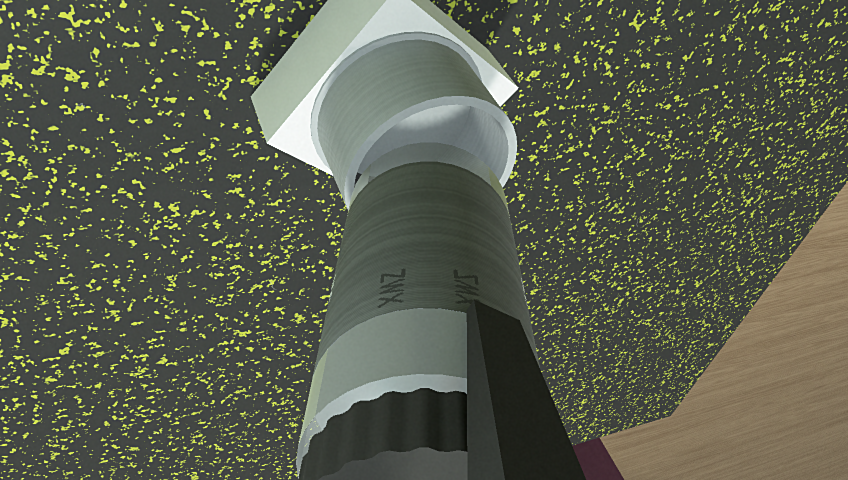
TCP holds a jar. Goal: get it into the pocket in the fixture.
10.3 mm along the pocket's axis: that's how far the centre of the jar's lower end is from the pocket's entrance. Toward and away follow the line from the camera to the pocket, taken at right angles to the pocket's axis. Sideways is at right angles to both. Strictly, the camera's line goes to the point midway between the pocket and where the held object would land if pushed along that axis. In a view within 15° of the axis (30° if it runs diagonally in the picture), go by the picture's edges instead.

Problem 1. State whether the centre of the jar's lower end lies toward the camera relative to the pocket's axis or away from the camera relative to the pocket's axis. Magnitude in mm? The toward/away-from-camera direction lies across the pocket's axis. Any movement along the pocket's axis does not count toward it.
away, 1.9 mm
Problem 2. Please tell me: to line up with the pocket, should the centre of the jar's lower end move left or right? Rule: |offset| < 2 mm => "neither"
right
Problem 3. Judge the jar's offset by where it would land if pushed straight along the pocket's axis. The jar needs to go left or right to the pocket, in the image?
Right
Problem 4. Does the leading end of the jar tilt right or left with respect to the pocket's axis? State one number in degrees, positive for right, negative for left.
13
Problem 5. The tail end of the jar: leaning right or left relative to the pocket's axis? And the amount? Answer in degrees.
left, 13°
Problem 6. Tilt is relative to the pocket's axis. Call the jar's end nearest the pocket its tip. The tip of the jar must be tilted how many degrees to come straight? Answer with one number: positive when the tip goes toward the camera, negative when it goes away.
+23°
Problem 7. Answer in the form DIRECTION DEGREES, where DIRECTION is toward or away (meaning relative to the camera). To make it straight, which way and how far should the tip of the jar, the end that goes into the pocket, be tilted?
toward 23
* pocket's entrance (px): [433, 174]
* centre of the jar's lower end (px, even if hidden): [428, 212]
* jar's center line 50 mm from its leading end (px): [427, 317]
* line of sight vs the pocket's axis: 47°
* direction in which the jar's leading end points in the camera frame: [0.01, -0.52, 0.85]
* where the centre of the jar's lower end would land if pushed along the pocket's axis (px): [416, 189]
